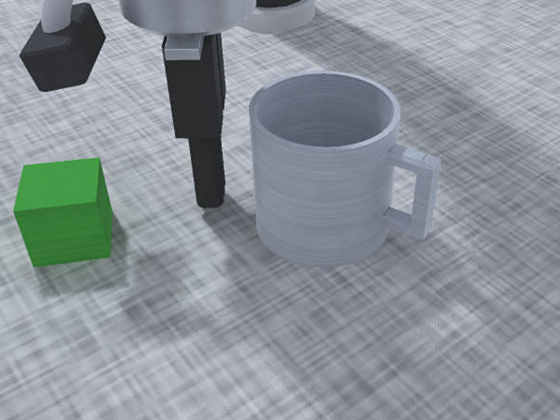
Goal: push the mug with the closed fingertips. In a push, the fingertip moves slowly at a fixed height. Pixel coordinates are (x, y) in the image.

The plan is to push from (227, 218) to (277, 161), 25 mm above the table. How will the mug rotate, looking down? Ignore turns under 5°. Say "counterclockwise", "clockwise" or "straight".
clockwise
